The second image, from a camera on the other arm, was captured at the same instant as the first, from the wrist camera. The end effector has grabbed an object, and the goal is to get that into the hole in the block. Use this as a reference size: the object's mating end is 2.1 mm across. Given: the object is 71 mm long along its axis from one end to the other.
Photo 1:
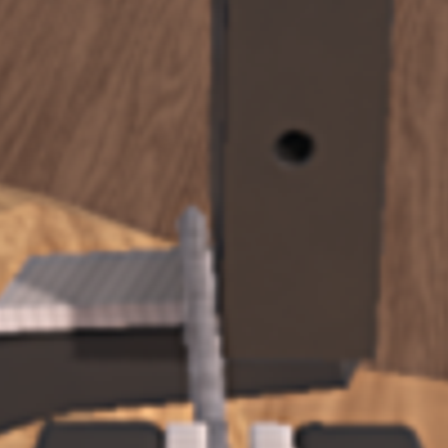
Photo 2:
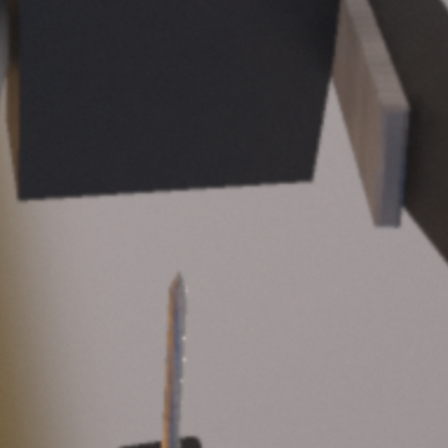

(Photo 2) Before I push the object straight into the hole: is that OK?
No. Swing the object's rear end 2° to the left, pivoting on its tip. Shift the object 1.9 mm to the left and 7.9 mm away from the viewer. Then push it straight in.
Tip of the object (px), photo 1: (190, 206)
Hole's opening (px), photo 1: (293, 148)
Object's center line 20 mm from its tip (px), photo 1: (200, 318)
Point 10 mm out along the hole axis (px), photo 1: (300, 202)
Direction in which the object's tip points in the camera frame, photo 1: [0.09, -0.40, 0.91]
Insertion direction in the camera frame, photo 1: [0.11, -0.44, 0.89]
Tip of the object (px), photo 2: (178, 272)
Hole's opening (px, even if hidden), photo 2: (173, 156)
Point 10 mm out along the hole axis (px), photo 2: (167, 217)
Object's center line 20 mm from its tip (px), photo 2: (173, 380)
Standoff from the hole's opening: 10.2 mm
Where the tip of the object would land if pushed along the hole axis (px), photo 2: (185, 210)
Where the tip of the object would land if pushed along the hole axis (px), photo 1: (188, 152)
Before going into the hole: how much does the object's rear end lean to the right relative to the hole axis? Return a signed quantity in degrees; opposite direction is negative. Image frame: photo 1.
1
